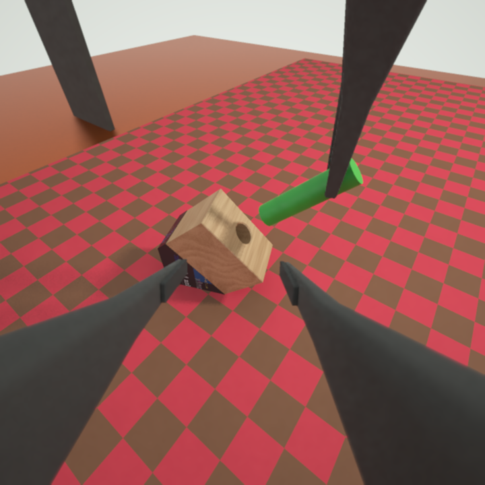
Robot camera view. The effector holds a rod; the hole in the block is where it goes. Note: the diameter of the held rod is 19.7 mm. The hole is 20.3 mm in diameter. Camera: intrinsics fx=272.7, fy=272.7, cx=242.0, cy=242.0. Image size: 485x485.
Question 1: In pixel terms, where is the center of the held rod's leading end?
(266, 215)
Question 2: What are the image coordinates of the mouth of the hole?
(244, 233)
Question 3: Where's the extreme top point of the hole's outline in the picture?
(239, 223)
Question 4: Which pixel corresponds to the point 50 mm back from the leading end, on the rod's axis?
(318, 189)
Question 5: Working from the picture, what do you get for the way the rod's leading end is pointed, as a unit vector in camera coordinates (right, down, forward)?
[-0.72, 0.33, 0.61]
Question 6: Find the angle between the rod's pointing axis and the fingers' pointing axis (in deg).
49.1 deg
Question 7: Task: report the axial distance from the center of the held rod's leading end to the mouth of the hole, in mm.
29.1 mm
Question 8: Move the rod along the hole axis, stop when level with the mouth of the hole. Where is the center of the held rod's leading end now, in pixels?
(241, 227)
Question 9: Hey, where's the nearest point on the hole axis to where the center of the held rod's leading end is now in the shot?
(269, 221)
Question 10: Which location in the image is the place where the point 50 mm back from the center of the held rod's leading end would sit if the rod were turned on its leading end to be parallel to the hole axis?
(318, 189)
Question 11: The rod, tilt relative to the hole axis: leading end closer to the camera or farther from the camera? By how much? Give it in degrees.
0.0 deg
